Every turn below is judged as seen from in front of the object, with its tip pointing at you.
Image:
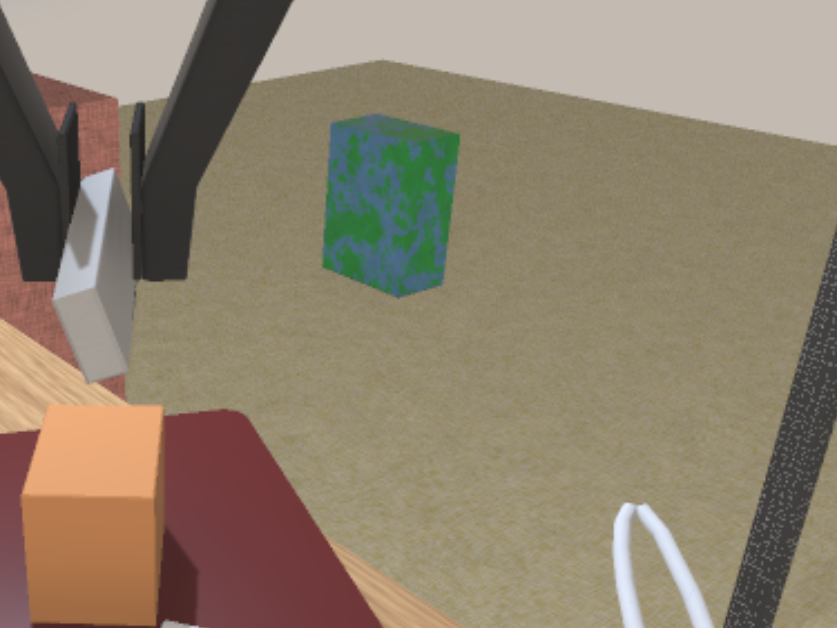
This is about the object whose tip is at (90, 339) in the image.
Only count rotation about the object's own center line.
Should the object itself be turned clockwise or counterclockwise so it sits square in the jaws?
Clockwise
